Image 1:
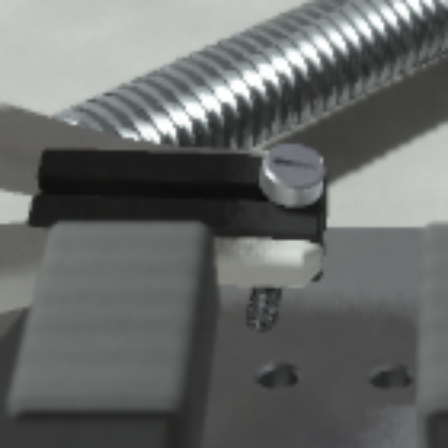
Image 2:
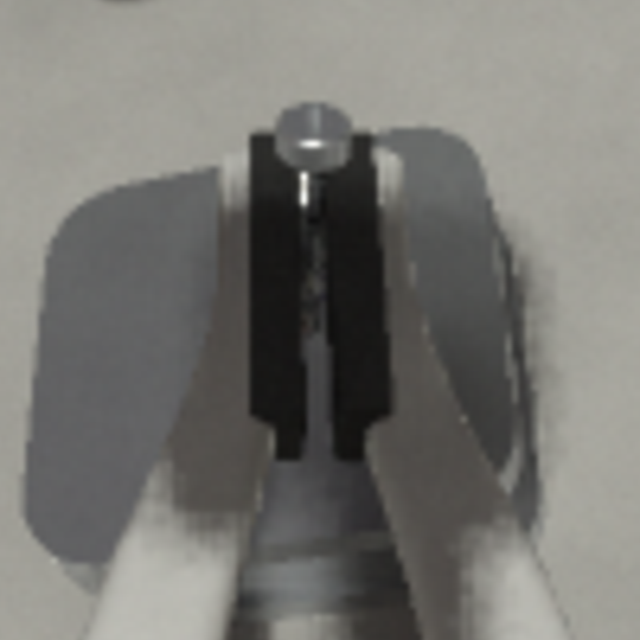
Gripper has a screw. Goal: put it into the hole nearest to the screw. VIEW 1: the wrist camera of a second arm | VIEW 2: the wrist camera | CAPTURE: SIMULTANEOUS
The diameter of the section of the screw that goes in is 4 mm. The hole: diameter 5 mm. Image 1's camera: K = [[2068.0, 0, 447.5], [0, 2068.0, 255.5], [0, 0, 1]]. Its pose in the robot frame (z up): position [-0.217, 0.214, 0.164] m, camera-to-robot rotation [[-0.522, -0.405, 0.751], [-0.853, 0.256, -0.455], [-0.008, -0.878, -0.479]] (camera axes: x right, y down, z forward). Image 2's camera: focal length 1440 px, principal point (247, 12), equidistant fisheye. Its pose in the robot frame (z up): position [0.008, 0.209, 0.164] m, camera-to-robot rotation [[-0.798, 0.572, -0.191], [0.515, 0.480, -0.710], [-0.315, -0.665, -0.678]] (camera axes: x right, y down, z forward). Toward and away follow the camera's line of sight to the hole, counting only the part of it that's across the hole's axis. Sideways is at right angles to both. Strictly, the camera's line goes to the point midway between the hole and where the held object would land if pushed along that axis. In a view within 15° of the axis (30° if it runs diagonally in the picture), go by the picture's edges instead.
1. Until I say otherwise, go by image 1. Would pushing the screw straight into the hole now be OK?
No. Swing the screw's top 10° to the left and 20° away from the viewer, pivoting on its lower end. Shift the screw 1.8 mm to the right and 3.9 mm toward the viewer. Then slide it straight in.
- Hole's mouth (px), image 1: (277, 375)
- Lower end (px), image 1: (260, 321)
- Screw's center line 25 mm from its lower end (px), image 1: (289, 188)
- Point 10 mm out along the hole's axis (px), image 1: (274, 308)
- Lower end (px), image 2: (306, 326)
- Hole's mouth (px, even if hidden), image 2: (350, 329)
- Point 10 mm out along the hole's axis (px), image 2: (326, 284)
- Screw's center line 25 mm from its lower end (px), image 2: (313, 154)
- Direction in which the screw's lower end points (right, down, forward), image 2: [0.00, 0.84, 0.54]
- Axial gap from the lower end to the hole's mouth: 5.9 mm
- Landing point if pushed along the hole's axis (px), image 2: (320, 351)
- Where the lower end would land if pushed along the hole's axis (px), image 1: (262, 360)

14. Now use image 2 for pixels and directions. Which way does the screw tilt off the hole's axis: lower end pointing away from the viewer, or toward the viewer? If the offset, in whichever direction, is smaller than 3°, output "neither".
Toward

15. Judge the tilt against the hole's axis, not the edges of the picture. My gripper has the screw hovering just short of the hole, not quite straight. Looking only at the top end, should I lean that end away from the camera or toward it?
Toward the camera.

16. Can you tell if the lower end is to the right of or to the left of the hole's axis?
Left
